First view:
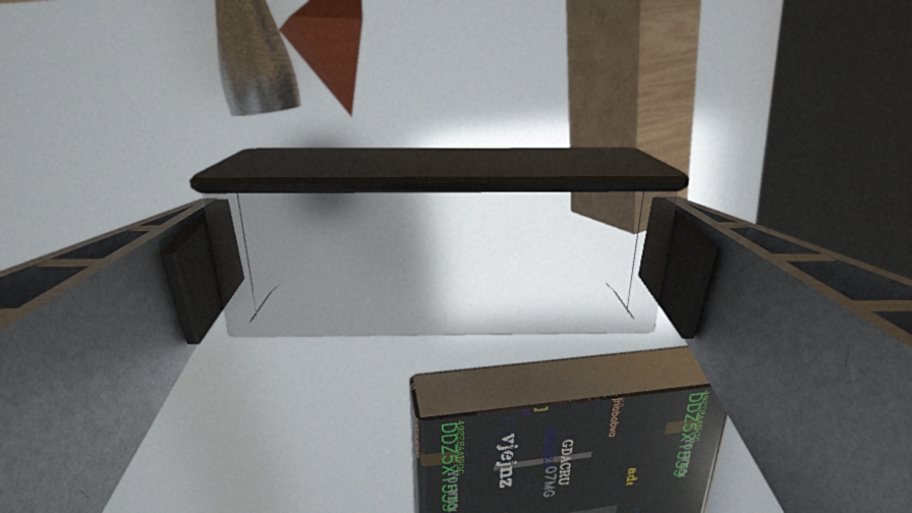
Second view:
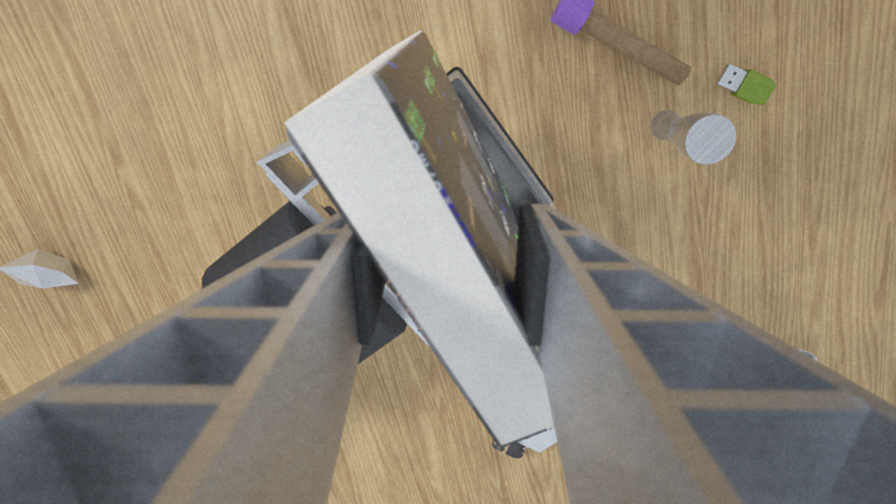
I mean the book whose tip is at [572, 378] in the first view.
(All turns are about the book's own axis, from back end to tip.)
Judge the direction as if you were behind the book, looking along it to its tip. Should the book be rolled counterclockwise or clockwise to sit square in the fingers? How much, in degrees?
Clockwise, 29°
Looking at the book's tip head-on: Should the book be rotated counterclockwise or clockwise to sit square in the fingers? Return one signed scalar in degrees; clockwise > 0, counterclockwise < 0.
-29
